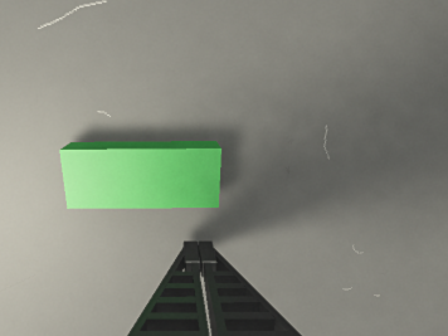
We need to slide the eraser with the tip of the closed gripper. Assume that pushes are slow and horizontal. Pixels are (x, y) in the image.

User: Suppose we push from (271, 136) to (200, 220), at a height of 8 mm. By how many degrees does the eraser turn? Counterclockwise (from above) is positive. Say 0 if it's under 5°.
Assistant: -26
